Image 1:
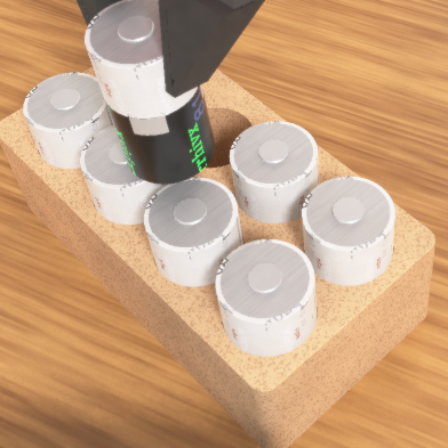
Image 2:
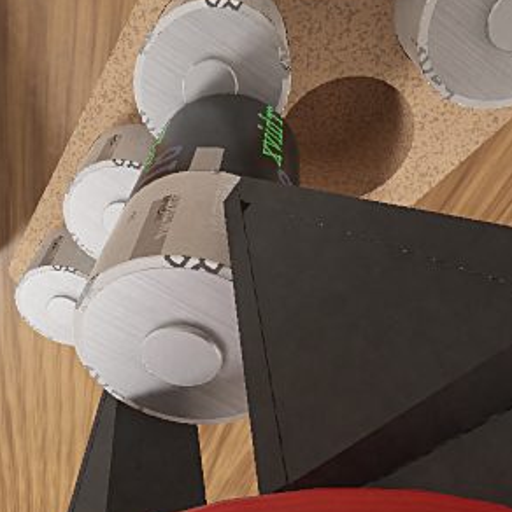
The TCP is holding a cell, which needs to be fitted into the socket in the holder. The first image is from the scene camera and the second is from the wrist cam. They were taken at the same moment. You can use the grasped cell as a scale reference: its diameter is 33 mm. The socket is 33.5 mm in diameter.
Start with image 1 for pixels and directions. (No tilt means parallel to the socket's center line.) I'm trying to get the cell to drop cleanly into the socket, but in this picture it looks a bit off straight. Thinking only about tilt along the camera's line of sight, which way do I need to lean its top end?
Away from the camera

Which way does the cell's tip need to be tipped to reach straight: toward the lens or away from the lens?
Toward the lens, by 2°.

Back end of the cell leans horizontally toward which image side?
Left

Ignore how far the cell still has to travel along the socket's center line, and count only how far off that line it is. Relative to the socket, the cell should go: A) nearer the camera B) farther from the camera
B

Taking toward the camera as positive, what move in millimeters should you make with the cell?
-24.0 mm

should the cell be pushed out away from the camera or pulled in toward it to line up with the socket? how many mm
pushed out away from the camera, 24.0 mm

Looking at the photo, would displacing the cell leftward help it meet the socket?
No

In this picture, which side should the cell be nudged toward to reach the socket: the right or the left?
It should be nudged toward the right.

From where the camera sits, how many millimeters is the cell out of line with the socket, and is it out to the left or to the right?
17.1 mm, to the left
